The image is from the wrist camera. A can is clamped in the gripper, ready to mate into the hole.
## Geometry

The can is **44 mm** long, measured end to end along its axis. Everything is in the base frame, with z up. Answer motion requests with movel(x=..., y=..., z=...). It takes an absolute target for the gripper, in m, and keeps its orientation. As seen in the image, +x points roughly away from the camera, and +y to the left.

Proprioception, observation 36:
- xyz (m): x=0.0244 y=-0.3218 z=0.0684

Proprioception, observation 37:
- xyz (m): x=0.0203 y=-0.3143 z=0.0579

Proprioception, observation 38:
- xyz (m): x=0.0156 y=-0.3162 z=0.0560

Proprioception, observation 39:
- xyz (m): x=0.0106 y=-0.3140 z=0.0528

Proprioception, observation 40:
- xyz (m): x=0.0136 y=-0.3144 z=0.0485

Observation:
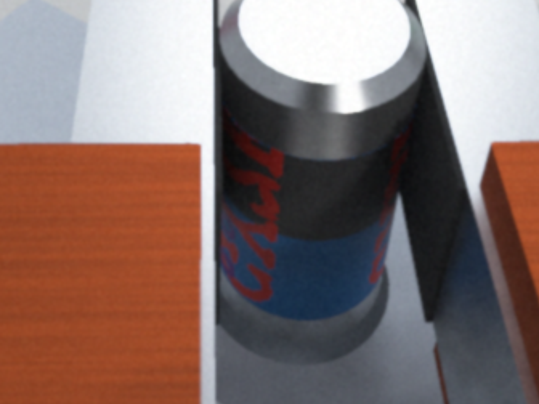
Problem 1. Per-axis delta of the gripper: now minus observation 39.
x=0.0030 y=-0.0004 z=-0.0043
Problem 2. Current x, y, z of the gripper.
x=0.0136 y=-0.3144 z=0.0485
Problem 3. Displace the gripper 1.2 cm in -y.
movel(x=0.0136, y=-0.3264, z=0.0485)
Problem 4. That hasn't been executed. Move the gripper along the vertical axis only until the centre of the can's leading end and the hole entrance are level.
movel(x=0.0136, y=-0.3144, z=0.0483)
